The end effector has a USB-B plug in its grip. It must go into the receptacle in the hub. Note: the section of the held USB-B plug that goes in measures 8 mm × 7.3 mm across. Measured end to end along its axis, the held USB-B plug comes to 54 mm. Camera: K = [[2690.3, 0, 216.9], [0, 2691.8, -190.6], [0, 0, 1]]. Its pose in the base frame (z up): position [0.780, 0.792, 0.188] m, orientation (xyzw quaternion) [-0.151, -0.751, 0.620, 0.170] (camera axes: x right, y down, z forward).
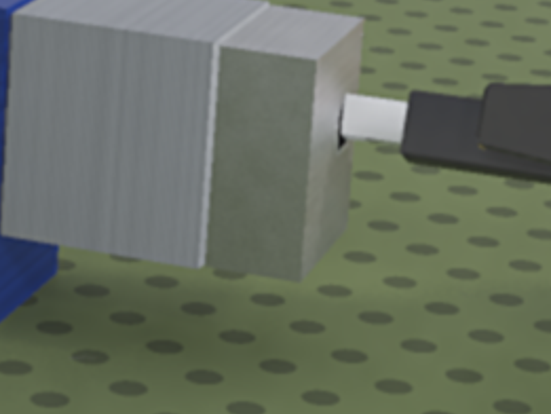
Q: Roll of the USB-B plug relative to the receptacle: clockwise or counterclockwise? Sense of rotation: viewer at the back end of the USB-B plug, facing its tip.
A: clockwise

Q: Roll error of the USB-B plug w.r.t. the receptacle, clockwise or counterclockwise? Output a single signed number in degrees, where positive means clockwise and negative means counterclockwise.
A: 26

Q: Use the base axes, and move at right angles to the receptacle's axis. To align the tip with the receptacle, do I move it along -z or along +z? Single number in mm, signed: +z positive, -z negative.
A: -2

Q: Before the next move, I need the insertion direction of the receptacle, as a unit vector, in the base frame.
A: [0.73, -0.69, 0.00]

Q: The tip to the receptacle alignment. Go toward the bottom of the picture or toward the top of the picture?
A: down

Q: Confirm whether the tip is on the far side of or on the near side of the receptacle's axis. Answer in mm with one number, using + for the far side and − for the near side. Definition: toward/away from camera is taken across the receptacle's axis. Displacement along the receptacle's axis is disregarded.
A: -1

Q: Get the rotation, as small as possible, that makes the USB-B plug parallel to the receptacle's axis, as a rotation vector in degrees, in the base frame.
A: [0, 0, -1]
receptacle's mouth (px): [343, 126]
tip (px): [345, 116]
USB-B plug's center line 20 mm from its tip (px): [450, 132]
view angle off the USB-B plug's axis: 78°
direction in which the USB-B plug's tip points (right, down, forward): [-0.96, -0.11, 0.26]
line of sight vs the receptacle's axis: 77°

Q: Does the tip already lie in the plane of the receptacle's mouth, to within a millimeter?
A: yes
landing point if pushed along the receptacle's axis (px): [344, 116]
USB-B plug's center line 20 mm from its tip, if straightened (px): [449, 132]
